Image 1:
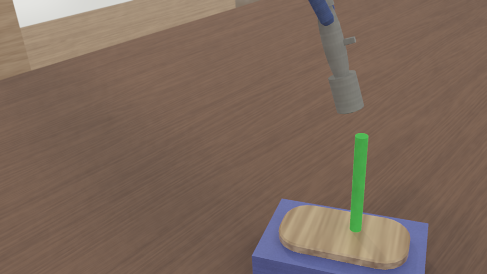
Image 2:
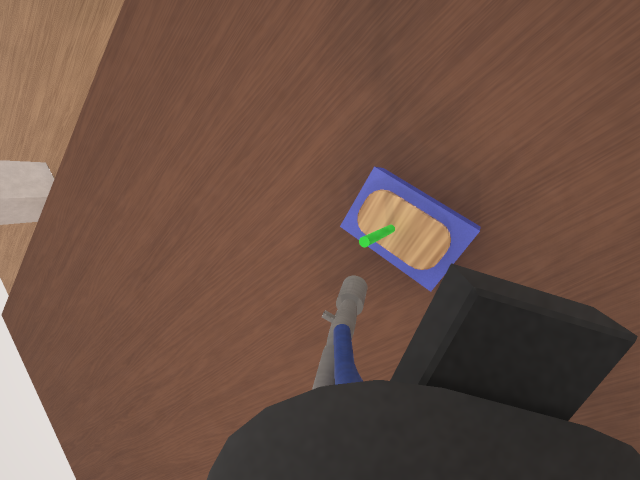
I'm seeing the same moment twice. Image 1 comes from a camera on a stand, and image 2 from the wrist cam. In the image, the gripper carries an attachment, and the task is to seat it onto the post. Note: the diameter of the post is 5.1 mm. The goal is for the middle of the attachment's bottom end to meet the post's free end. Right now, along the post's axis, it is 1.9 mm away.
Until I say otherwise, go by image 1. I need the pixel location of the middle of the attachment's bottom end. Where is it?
[350, 109]
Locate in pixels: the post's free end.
[361, 136]
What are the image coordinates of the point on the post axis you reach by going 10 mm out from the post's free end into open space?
[363, 113]
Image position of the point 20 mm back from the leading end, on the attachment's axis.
[339, 65]
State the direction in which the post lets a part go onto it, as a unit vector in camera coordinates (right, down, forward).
[0.05, 0.89, 0.46]
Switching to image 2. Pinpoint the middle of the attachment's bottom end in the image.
[355, 286]
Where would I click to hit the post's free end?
[364, 241]
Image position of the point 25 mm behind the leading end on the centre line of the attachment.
[345, 318]
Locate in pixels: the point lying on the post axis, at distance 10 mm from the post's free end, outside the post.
[356, 245]
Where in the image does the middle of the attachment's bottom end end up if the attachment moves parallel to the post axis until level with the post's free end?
[356, 284]
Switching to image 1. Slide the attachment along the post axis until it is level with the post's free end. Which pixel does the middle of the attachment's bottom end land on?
[350, 113]
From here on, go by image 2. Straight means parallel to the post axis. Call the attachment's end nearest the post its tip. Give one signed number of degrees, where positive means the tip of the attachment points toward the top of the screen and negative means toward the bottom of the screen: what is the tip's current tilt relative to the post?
12
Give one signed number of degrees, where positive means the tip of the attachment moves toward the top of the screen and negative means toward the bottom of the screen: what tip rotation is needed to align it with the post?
-12
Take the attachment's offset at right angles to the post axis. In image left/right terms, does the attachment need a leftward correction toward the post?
No
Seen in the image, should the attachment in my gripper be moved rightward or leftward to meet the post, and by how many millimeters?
Rightward, 3.3 mm
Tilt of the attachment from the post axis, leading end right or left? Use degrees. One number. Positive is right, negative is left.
-13
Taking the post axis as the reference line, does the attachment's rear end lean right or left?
right
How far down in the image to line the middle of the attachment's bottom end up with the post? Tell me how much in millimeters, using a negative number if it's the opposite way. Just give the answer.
-21.6
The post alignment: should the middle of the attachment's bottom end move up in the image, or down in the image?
up
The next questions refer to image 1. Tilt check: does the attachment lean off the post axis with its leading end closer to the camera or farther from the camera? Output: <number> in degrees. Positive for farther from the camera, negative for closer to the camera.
-7
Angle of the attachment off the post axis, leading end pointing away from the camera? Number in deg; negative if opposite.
-7
